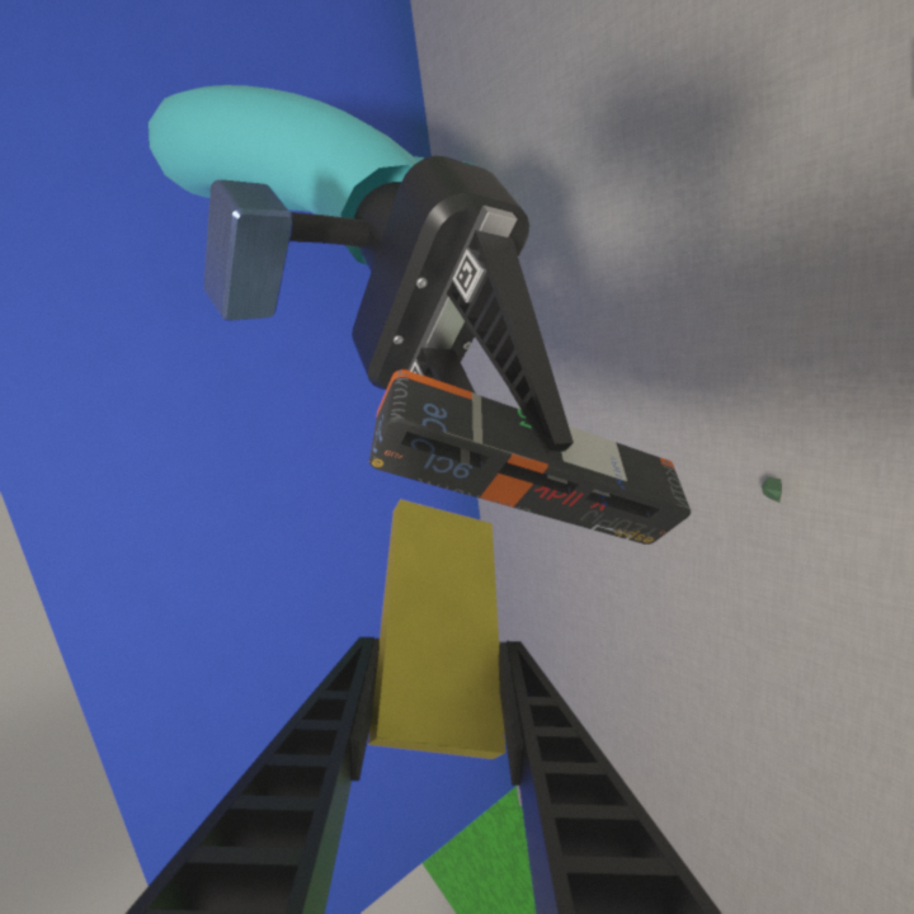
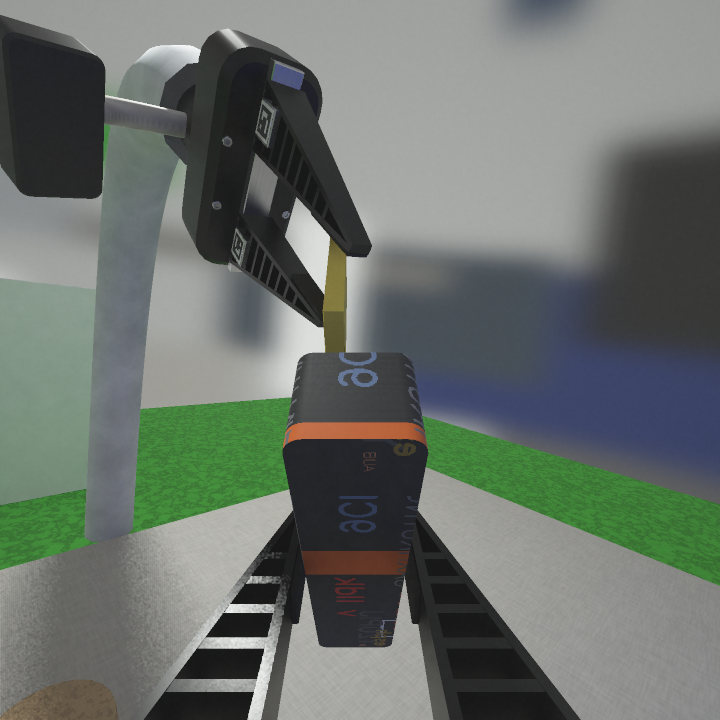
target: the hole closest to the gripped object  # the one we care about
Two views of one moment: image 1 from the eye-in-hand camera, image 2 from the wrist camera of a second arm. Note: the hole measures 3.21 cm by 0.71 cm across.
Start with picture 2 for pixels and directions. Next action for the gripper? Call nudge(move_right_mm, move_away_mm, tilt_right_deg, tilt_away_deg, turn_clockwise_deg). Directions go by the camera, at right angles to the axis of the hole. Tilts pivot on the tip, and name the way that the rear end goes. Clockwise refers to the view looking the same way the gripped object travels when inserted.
nudge(0.1, 0.0, 0, 0, 0)
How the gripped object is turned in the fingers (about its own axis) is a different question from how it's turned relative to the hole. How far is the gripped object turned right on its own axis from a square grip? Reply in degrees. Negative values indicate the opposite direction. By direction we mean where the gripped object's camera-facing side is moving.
-21
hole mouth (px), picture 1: (445, 450)
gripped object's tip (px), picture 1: (443, 516)
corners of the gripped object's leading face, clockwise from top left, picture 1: (400, 498), (492, 522), (483, 533), (393, 510)
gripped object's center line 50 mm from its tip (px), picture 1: (439, 676)
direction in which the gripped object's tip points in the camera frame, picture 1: [0.01, -0.73, 0.68]
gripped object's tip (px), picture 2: (334, 350)
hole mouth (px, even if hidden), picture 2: (331, 415)
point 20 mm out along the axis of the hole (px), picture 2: (334, 368)
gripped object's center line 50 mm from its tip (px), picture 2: (338, 279)
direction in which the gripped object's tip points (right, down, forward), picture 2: [0.01, 0.64, -0.77]
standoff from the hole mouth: 29.4 mm
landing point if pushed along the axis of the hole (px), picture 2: (330, 415)
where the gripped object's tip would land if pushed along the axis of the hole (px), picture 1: (445, 450)
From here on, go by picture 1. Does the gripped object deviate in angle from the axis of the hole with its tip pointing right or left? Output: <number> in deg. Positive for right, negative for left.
0
